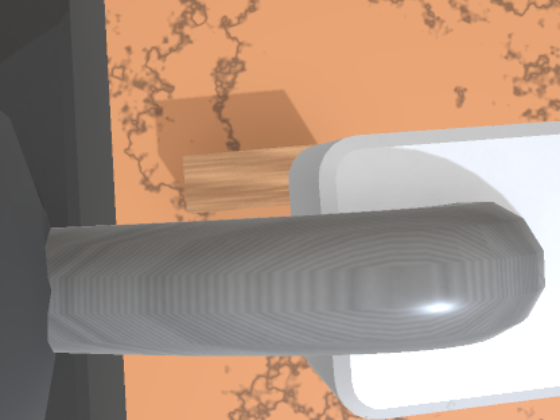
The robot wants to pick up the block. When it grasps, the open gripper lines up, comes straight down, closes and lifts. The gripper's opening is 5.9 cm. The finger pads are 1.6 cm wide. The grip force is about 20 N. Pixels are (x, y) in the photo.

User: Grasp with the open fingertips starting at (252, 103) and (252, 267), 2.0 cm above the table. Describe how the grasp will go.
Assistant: It's held firmly, and lifts cleanly.
